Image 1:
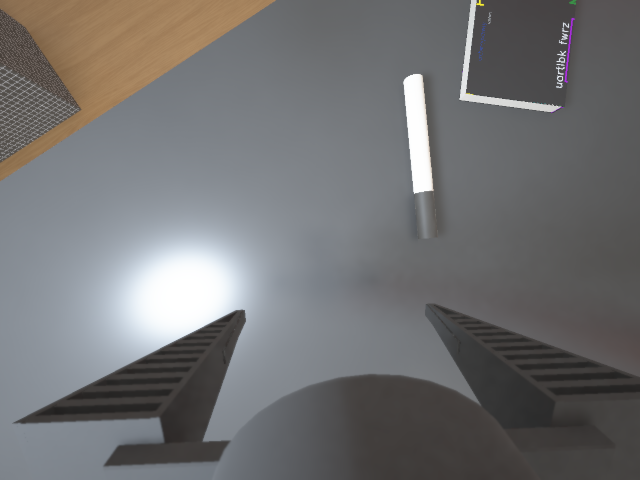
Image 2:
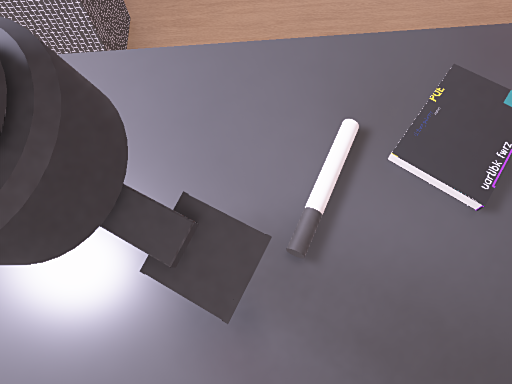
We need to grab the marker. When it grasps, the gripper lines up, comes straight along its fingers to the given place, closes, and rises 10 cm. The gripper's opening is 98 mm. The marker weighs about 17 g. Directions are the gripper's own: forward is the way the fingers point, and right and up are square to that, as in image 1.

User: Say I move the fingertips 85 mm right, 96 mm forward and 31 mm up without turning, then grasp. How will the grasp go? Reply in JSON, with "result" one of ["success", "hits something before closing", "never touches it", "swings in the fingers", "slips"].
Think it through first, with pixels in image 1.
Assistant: Open fingertips: (367, 222) and (479, 219)
Their height above the table: 9 mm
Way in: clear.
The fingers overlap it by 9 mm from their tips.
Width at the pads: 16 mm
Once gripped, the pads press on it head-on.
Weight: about 17 g
Center of mass: (420, 159)
The pads can hold that.
Answer: {"result": "success"}
